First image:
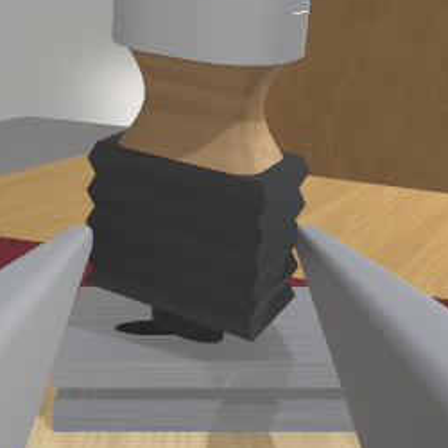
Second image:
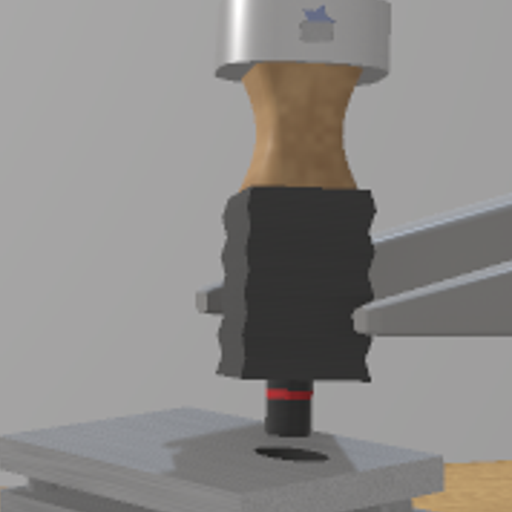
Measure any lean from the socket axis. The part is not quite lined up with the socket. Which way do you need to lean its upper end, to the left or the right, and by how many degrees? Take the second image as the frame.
To the left, 4°

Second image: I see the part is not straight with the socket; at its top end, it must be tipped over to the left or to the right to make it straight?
It must be tipped to the left.

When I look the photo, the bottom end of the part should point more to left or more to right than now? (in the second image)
right

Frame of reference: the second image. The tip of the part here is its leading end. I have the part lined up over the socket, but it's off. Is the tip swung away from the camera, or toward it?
Toward the camera.

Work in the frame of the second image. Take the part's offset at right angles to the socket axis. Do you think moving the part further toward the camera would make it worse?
No

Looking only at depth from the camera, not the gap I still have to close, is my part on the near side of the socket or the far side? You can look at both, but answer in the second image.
It's on the far side.
